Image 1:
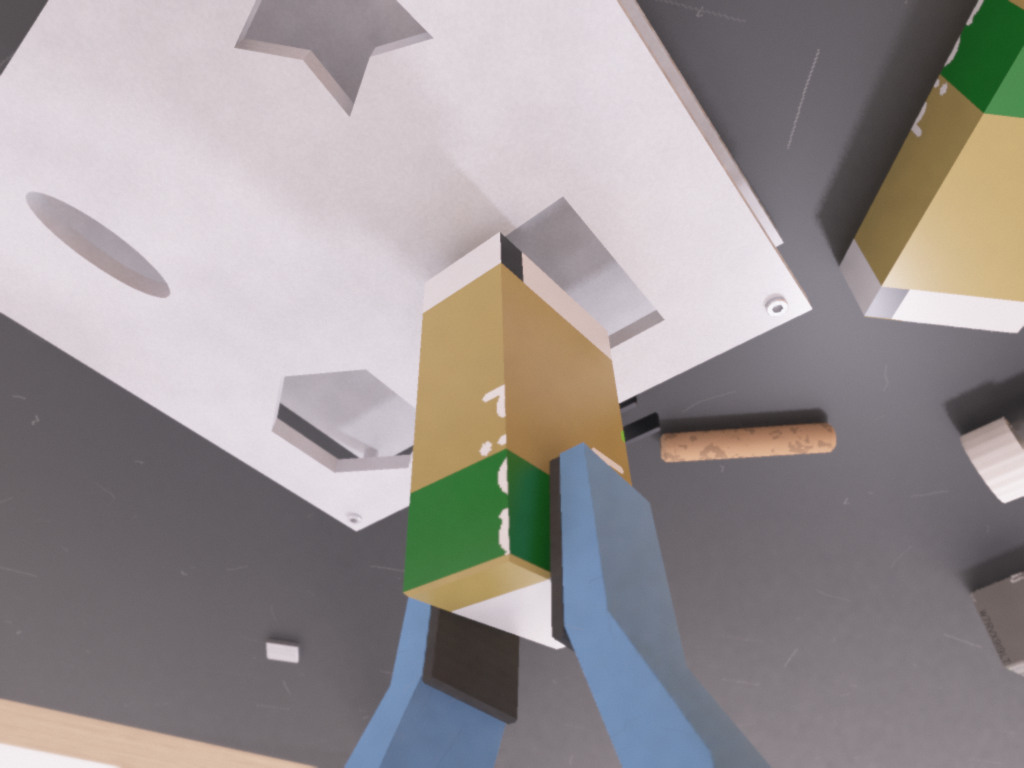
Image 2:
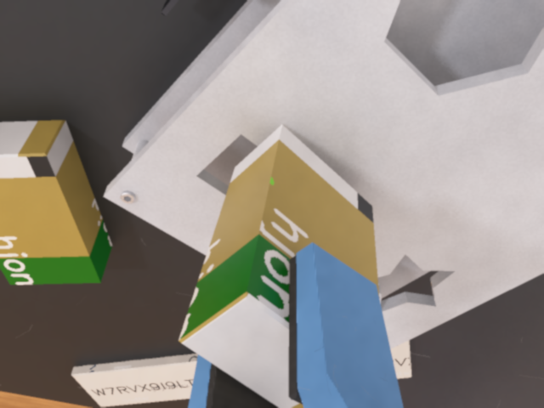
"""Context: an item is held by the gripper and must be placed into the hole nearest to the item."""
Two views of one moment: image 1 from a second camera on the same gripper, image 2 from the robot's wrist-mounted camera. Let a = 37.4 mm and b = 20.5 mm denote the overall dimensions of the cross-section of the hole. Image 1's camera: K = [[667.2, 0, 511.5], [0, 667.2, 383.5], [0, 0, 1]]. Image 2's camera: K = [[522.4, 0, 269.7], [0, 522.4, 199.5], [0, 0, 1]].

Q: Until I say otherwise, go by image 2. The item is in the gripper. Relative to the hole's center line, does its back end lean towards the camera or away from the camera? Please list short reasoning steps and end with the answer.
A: If it were straight, the item would be seen about 41° from end-on
It's seen about 33° from end-on
Its back end leans 41 - 33 = 8° towards the camera, so its tip points away from the camera
So: towards

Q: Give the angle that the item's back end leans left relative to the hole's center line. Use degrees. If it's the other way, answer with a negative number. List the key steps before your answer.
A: Tip at (304, 185)
50 mm back along its center line: (289, 313)
If it were straight, that would be at (312, 333)
The difference has a component of 22.8 px left
At about 4.61 px/mm, that's 22.8 / 4.61 = 4.9 mm
Its back end leans asin(4.9 / 50) = 6° that way, so its tip points right
So: 6

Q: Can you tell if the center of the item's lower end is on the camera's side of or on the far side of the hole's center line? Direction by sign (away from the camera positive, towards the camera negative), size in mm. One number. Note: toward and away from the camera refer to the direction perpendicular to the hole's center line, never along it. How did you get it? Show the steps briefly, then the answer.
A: Image 2: tip at (304, 185), hole at (266, 189)
Image 1: tip at (520, 305), hole at (576, 287)
Let g be the gap along the axis, d the offset away from image 2's camera, and s the offset to the right in image 2
s ≈ 11.3 mm
In image 2 it looks -1.4 mm out along the axis: 0.66 g + 0.75 d - 0.04 s = -1.4
In image 1 it looks 3.4 mm out along the axis: 0.59 g - 0.79 d - 0.16 s = 3.4
Solving: g = 3.3 mm, d = -4.1 mm
So: -4.1
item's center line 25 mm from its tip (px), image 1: (525, 401)
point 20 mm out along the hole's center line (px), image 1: (578, 349)
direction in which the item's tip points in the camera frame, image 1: [-0.03, -0.79, 0.61]
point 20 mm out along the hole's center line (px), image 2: (265, 237)
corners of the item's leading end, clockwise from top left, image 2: (238, 166), (282, 126), (369, 204), (323, 237)
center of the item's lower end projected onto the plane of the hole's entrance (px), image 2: (303, 178)
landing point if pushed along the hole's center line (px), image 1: (521, 296)

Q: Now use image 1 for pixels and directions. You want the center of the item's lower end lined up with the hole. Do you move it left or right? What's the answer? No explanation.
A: right

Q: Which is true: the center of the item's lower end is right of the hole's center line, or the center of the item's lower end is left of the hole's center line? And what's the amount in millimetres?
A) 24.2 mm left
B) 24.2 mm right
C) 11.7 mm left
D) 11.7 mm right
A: C

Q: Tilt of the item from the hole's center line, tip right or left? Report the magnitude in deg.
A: 5 degrees left

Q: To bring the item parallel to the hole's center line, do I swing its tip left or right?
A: right
